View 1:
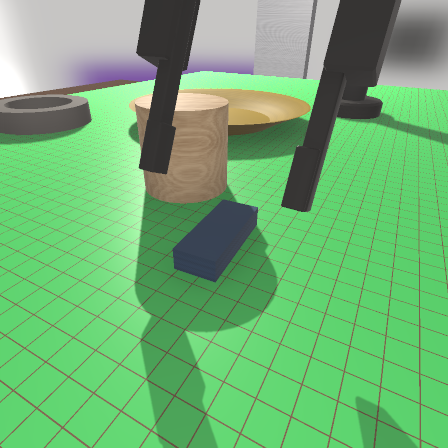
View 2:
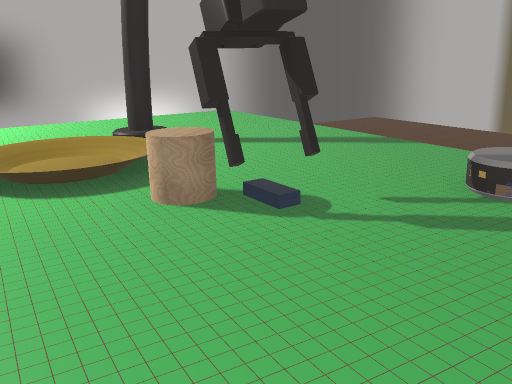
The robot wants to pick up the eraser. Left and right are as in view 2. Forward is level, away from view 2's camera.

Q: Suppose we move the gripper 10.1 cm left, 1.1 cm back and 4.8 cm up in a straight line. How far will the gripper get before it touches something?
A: All the way
